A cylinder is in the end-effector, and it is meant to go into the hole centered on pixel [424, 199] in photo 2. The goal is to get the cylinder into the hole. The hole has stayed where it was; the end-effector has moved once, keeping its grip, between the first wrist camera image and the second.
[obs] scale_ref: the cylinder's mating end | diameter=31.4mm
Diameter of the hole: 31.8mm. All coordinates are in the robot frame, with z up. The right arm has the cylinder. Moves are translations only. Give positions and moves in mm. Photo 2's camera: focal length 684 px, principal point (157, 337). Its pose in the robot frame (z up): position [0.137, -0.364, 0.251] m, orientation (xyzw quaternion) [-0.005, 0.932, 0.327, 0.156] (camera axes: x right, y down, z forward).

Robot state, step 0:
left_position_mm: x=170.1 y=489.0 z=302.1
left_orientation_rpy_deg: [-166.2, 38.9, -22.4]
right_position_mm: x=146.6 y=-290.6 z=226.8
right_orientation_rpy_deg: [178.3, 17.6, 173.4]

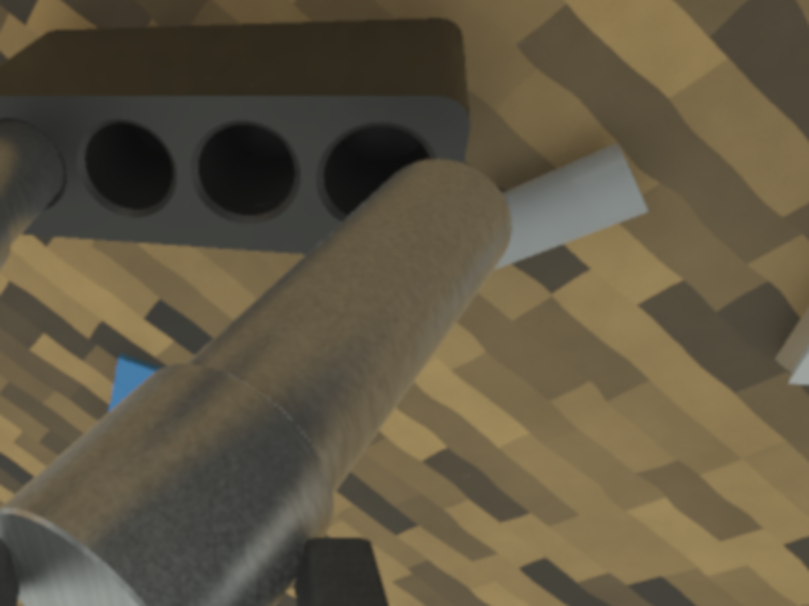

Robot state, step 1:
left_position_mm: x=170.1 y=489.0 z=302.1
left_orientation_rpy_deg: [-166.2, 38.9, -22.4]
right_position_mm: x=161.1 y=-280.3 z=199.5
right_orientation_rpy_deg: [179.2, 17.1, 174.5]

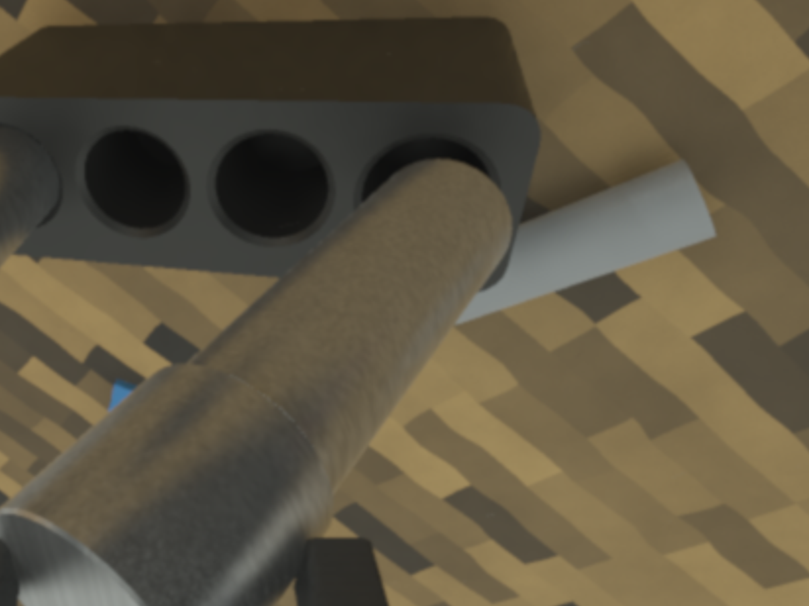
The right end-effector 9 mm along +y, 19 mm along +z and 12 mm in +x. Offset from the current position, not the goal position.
x=12.0 y=9.0 z=19.0

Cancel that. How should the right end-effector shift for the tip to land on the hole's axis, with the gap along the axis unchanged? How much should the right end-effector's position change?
x=3.7 y=3.7 z=0.0

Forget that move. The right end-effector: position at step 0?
x=146.6 y=-290.6 z=226.8
